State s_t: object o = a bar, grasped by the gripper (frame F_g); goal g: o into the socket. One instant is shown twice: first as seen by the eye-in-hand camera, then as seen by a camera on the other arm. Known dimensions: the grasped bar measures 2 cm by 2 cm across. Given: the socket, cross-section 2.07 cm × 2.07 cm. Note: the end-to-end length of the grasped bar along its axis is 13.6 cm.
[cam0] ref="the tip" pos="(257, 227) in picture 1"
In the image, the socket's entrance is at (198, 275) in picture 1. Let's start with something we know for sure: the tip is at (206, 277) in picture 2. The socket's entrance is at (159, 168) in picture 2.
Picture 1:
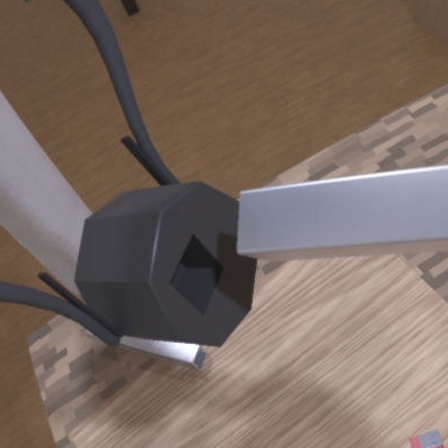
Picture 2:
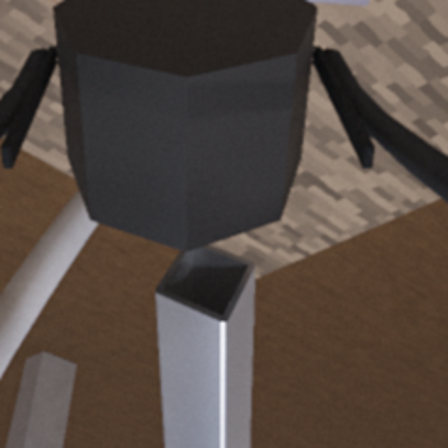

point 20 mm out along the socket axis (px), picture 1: (242, 275)
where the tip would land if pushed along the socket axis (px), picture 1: (196, 230)
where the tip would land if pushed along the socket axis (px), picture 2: (208, 195)
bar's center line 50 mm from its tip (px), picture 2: (208, 404)

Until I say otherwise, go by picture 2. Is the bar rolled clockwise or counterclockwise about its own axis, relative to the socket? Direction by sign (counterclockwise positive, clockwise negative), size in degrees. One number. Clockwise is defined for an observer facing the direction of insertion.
+28

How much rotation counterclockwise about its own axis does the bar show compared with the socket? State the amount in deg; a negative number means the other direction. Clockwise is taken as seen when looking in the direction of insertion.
+28

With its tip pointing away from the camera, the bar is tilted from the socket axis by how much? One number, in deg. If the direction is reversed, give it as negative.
+1

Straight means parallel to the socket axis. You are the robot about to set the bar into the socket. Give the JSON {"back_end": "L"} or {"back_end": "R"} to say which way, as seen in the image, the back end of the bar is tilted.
{"back_end": "R"}

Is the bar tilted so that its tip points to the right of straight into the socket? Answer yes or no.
no

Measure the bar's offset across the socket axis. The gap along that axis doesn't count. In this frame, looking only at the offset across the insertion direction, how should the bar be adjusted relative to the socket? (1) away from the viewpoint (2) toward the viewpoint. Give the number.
1
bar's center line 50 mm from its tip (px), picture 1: (402, 213)

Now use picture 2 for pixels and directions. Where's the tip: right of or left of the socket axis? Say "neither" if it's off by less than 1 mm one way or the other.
right

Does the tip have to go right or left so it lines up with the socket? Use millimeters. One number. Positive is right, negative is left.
-12.1
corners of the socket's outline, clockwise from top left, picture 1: (193, 233), (224, 267), (203, 316), (169, 283)
